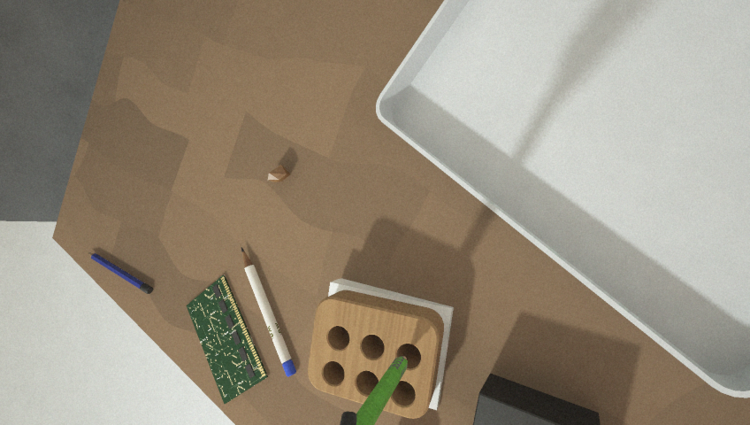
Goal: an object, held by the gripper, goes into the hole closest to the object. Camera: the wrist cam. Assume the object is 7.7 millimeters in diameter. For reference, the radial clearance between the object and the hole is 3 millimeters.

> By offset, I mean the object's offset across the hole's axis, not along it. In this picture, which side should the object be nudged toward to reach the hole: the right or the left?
It should be nudged toward the right.

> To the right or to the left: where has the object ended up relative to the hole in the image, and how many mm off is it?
To the left, 1 mm
